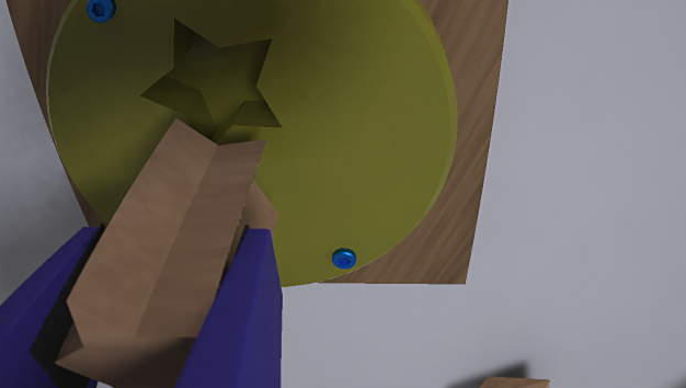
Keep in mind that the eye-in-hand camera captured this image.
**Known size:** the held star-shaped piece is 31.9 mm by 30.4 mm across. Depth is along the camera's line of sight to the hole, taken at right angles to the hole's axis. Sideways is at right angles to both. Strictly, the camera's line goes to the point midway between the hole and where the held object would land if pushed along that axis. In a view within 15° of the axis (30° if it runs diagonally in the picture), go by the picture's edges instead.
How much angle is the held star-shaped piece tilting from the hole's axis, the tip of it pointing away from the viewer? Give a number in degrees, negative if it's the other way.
0.6

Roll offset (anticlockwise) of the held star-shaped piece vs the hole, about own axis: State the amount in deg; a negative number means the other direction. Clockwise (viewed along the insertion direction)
0.0

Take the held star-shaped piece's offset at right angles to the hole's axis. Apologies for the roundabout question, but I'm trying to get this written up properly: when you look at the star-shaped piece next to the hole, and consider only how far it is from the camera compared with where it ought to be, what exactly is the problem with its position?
It's too far from the camera

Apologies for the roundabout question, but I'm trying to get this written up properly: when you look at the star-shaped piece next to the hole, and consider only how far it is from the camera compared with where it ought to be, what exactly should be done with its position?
Move it closer to the camera
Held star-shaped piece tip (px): (213, 180)
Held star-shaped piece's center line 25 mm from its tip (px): (180, 258)
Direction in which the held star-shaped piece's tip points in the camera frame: [0.03, -0.70, 0.72]
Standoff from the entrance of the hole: 12 mm
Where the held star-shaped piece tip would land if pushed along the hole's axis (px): (226, 152)
